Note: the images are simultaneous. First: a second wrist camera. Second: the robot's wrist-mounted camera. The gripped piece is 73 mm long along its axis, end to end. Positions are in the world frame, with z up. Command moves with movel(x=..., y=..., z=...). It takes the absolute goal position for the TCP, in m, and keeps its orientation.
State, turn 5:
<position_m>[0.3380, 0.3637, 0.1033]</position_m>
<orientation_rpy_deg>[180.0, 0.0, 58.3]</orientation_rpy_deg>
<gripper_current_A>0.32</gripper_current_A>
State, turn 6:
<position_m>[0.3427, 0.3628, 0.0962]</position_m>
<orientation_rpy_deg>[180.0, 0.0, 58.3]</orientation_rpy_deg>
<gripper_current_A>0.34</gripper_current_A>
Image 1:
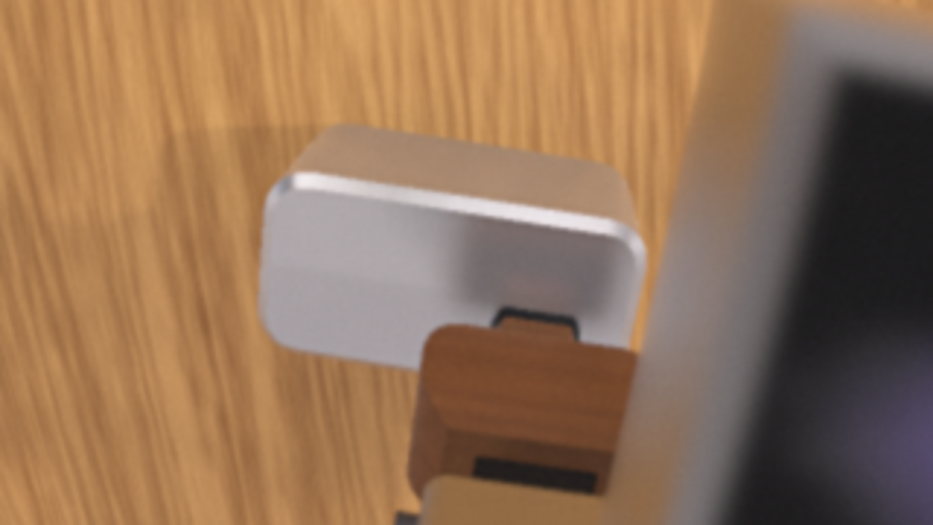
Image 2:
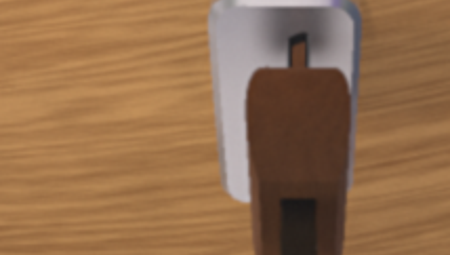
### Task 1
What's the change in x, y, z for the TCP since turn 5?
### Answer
[0.0047, -0.0009, -0.0071]
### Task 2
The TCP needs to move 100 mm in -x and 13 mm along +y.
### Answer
movel(x=0.2427, y=0.3758, z=0.0962)
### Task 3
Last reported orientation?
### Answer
[180.0, 0.0, 58.3]
